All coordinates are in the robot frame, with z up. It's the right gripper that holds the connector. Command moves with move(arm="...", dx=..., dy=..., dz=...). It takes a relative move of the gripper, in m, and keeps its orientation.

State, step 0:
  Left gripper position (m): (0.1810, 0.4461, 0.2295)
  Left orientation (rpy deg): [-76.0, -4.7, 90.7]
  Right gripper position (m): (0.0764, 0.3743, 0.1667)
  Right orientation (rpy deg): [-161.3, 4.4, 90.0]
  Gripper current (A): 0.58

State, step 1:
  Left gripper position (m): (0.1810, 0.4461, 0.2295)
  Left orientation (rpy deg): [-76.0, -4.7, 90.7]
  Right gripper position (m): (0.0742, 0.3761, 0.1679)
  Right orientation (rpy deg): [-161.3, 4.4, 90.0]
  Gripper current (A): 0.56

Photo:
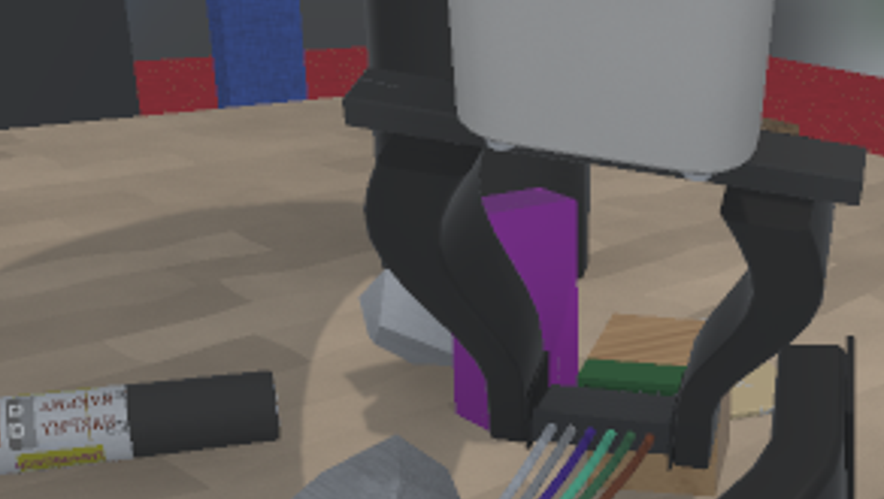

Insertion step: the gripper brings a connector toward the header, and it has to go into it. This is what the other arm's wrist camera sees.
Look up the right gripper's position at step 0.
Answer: (0.0764, 0.3743, 0.1667)

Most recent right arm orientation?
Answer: [-161.3, 4.4, 90.0]
